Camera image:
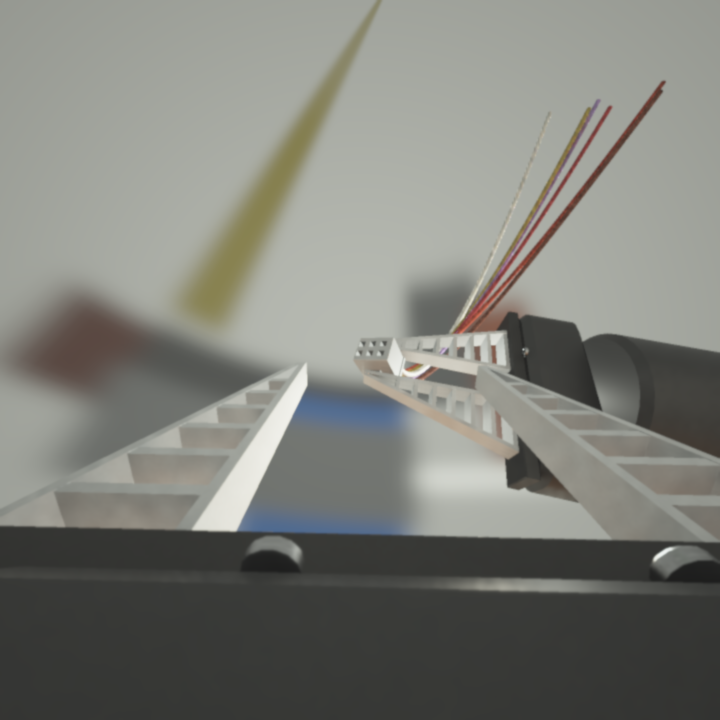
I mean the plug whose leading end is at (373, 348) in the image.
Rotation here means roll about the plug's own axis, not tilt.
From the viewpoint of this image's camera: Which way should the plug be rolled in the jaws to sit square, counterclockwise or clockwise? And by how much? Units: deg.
counterclockwise, 4.9°

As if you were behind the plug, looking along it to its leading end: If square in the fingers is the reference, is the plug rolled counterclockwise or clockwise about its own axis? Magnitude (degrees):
counterclockwise, 4.9°

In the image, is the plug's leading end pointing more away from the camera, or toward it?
toward

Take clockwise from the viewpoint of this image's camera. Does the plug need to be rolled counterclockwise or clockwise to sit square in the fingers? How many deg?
counterclockwise, 4.9°
